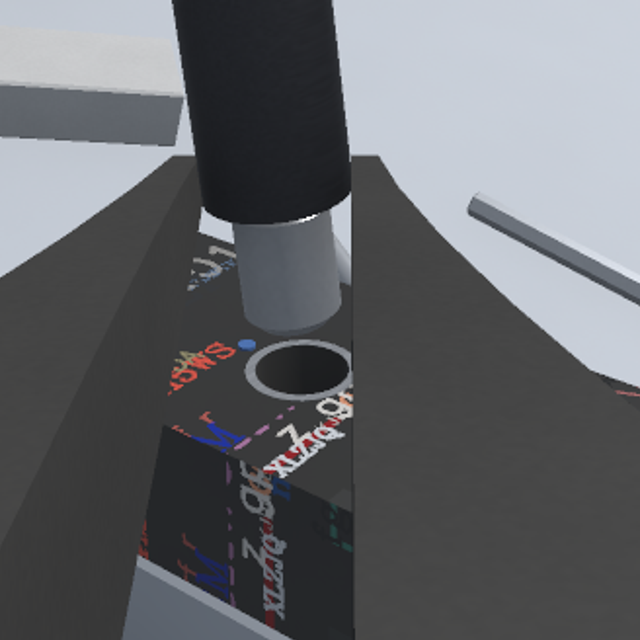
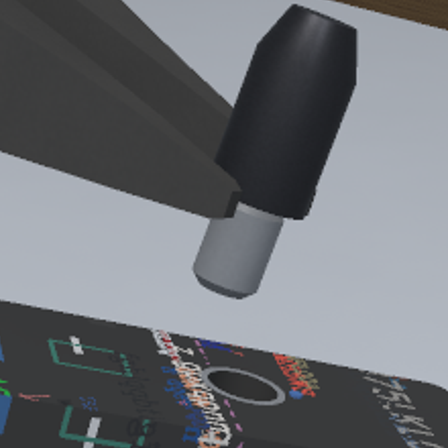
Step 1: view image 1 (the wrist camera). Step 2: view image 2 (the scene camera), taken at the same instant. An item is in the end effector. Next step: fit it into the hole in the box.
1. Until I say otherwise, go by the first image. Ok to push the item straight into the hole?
No. Tilt the item's tail end 6° to the right, pivoting on its tip. Shift the item 1 mm to the right and 9 mm further from the camera. Then slide it straight in.
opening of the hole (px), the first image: (302, 369)
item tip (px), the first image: (294, 318)
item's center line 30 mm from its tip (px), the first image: (257, 36)
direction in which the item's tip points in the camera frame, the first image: [0.11, 0.94, 0.31]
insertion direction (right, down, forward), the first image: [0.00, 0.95, 0.32]
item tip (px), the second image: (221, 289)
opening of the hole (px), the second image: (243, 386)
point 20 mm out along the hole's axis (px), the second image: (282, 256)
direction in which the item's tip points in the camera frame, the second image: [-0.38, 0.91, 0.18]
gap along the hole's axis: 11 mm
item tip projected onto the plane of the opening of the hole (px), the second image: (199, 360)
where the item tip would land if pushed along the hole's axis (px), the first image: (295, 414)
